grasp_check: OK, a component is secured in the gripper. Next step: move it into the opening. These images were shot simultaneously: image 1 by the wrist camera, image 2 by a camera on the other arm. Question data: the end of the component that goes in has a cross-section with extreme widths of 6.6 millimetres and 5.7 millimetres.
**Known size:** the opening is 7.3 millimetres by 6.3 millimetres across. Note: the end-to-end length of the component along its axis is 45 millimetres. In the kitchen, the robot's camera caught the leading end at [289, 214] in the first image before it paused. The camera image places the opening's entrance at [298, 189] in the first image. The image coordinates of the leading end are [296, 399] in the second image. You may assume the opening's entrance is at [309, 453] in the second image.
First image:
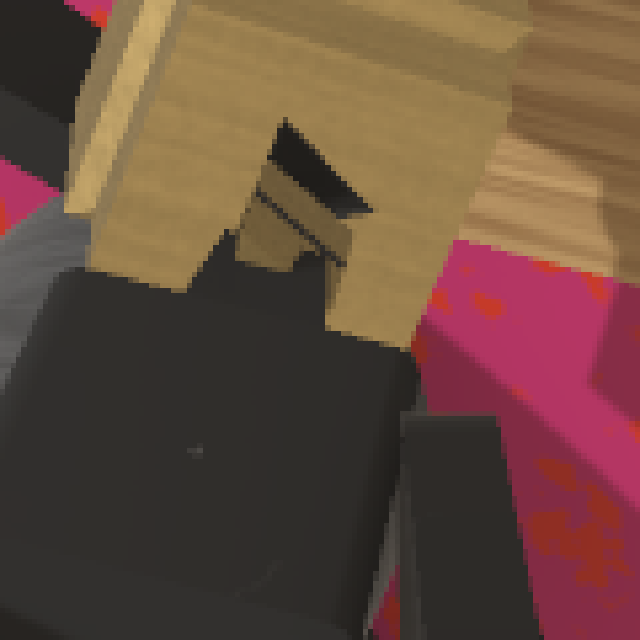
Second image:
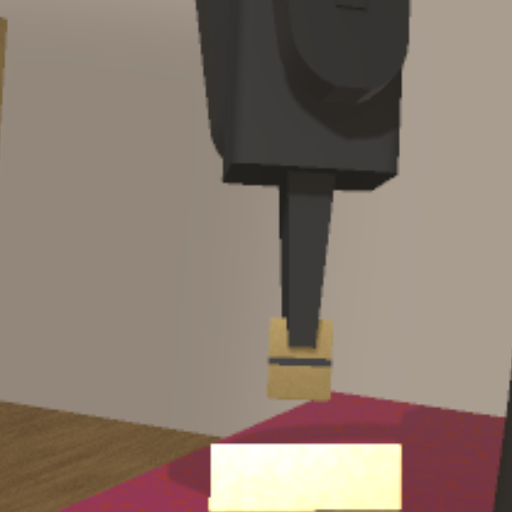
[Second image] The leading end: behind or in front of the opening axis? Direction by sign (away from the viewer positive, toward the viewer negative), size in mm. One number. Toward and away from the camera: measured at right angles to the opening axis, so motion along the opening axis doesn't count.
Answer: -1

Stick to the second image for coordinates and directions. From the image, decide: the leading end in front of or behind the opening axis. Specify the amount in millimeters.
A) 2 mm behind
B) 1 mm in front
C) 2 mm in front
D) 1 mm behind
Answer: B

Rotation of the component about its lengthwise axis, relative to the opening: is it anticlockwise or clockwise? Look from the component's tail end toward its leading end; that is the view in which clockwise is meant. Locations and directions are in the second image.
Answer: anticlockwise

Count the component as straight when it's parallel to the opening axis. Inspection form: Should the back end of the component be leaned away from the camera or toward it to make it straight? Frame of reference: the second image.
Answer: The back end should be leaned 10° away from the camera.

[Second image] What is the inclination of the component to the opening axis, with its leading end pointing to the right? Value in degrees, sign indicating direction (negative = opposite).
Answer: -2

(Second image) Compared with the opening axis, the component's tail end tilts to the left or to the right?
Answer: right
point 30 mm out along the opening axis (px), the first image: [307, 499]
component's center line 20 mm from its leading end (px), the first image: [223, 411]
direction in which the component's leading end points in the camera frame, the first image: [0.14, -0.32, 0.94]
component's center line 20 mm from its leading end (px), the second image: [304, 211]
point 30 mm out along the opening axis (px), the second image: [309, 181]
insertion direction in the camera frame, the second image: [0.01, 0.98, -0.20]
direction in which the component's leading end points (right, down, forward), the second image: [-0.04, 1.00, -0.03]
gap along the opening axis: 6 mm
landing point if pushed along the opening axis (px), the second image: [296, 452]
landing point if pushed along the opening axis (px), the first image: [288, 165]

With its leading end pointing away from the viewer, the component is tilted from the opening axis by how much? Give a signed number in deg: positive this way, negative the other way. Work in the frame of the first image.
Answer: 1
